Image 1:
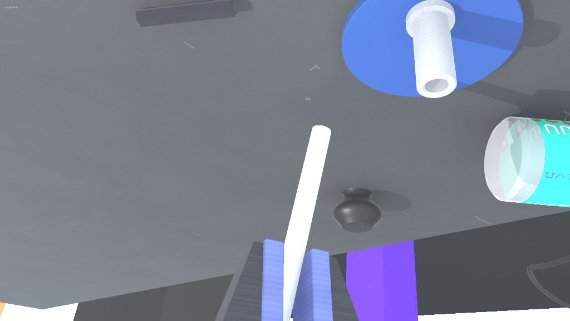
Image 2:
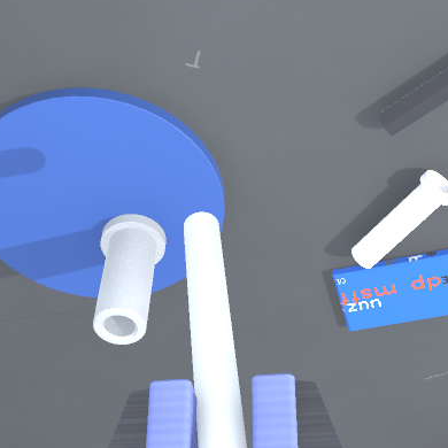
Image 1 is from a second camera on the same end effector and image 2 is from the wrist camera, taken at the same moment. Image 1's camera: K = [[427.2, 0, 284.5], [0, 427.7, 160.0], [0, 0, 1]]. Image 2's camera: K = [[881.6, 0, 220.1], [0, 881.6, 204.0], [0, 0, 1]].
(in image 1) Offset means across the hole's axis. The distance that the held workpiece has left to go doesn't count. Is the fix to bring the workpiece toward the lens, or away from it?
Toward the lens, 14.2 mm.

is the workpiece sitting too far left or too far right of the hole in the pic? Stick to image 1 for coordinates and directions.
too far left

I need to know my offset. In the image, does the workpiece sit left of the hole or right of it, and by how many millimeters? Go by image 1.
Left of it, 36.9 mm

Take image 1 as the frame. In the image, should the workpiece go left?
No

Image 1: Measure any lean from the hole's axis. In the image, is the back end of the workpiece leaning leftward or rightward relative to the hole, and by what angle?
Leftward, 9°
